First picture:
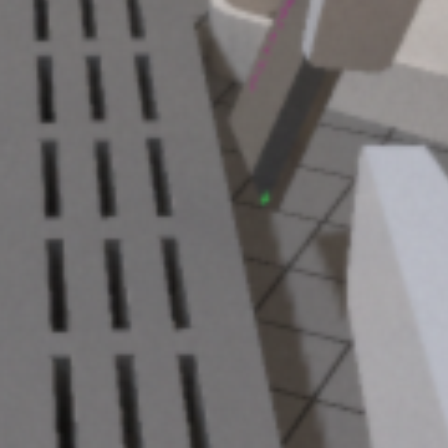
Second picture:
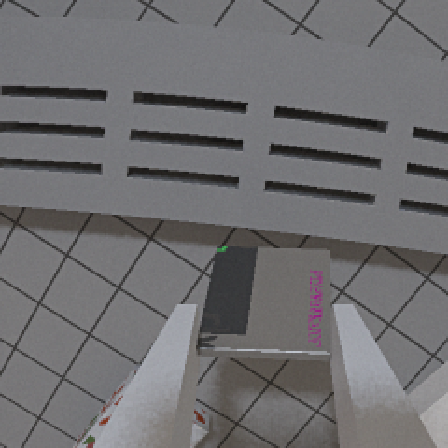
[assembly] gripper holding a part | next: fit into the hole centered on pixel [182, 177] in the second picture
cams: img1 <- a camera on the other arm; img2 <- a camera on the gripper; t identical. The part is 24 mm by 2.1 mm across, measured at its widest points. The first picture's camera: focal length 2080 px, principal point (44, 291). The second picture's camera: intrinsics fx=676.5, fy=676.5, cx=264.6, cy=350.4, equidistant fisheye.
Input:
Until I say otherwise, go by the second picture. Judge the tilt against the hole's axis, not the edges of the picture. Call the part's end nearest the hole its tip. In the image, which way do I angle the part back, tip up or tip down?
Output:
Tip down
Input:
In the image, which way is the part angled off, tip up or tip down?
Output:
Tip up
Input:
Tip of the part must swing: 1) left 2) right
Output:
1
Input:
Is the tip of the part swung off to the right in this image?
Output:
Yes.
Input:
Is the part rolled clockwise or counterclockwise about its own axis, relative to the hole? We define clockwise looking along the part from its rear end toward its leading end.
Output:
counterclockwise
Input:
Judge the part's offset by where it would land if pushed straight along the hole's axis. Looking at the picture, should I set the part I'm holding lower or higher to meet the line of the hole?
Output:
higher
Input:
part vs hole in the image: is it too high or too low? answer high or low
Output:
low
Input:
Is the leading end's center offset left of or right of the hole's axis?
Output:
right
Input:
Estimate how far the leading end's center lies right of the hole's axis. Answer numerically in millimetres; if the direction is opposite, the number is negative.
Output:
19.5
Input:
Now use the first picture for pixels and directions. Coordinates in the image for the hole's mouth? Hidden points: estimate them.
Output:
(175, 280)
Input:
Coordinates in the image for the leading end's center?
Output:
(251, 165)
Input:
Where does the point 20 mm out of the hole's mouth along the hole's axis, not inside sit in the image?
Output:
(179, 152)
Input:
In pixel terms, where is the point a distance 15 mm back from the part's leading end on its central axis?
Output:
(290, 78)
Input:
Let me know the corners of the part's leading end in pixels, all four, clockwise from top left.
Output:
(228, 120), (240, 123), (277, 213), (263, 210)
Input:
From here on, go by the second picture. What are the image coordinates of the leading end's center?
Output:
(273, 251)
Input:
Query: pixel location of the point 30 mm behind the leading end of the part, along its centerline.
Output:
(263, 347)
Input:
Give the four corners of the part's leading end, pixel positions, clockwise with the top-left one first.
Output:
(217, 245), (330, 249), (329, 257), (217, 253)
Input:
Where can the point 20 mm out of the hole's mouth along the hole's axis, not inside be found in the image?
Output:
(171, 196)
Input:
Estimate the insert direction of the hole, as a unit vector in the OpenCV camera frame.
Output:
[-0.01, -0.42, 0.91]
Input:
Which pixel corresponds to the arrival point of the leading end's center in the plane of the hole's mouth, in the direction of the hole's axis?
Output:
(272, 243)
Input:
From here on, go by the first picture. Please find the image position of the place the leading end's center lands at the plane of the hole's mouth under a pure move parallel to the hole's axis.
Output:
(250, 202)
